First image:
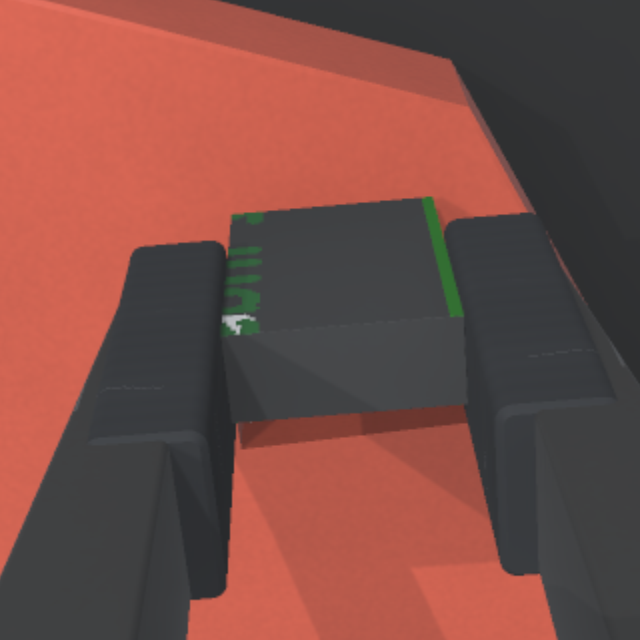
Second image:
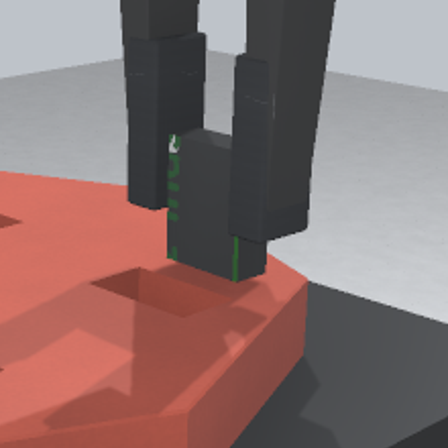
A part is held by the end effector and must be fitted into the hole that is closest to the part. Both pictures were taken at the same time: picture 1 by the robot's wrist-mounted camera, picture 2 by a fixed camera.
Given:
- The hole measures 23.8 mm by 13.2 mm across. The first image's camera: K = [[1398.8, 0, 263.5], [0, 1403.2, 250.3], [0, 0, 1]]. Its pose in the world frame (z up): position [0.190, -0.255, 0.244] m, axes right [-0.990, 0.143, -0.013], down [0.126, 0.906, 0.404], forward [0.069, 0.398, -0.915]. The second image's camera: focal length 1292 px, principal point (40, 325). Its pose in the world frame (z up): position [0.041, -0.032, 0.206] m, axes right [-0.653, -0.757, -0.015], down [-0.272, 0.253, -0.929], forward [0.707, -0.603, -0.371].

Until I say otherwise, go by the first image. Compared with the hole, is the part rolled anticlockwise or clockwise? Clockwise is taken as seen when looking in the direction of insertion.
Clockwise
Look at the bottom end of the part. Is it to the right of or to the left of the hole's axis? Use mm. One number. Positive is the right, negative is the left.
-0.6
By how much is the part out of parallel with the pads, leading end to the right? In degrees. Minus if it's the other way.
0
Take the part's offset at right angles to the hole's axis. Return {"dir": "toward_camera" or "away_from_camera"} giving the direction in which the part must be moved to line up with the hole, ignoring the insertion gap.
{"dir": "away_from_camera"}
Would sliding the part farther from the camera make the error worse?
No
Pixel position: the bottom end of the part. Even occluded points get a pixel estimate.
(335, 243)
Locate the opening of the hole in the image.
(353, 376)
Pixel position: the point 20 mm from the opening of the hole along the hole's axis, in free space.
(364, 493)
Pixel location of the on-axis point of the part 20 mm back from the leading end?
(343, 346)
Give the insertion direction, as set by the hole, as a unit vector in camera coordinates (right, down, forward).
[0.01, -0.40, 0.91]
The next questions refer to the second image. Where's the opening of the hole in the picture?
(159, 291)
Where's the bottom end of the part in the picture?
(215, 265)
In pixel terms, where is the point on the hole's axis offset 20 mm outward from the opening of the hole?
(162, 182)
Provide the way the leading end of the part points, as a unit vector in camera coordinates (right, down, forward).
[0.01, 0.93, 0.37]
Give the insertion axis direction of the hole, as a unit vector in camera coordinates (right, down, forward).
[0.01, 0.93, 0.37]
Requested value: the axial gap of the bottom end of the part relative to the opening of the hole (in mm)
1.4 mm
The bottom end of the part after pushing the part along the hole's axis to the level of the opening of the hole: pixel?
(214, 272)
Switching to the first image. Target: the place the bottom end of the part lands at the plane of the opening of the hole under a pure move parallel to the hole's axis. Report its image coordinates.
(334, 237)
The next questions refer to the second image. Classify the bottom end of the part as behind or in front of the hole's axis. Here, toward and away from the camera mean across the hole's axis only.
Behind
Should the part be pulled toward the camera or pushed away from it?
pulled
